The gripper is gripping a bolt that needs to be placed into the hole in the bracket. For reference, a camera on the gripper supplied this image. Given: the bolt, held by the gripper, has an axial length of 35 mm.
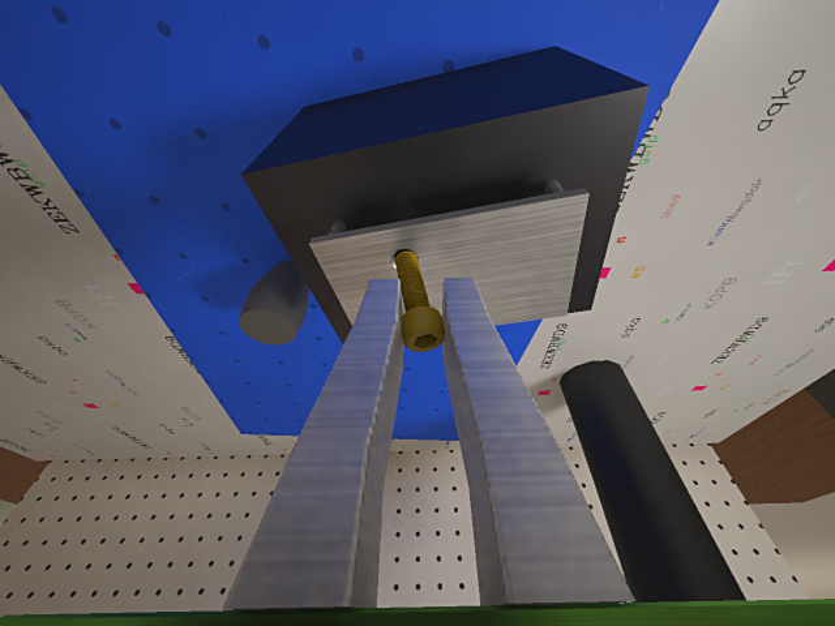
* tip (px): [405, 259]
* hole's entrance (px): [404, 260]
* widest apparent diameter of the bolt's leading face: 22 px
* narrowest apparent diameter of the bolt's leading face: 16 px
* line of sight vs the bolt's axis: 42°
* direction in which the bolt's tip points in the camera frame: [-0.19, -0.75, 0.63]
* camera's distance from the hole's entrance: 11.8 cm
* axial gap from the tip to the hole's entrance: 4.0 mm
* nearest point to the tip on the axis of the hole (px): [404, 267]
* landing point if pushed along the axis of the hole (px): [406, 252]
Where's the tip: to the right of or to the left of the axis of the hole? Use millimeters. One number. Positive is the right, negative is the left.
0.3
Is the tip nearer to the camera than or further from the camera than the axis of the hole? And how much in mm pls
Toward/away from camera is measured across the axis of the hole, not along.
nearer, 3.3 mm
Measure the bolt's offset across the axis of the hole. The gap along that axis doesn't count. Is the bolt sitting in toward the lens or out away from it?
in
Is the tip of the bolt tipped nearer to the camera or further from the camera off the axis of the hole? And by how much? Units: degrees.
nearer, 4°
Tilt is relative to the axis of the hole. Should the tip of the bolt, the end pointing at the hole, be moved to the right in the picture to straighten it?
Yes
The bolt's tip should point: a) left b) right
b
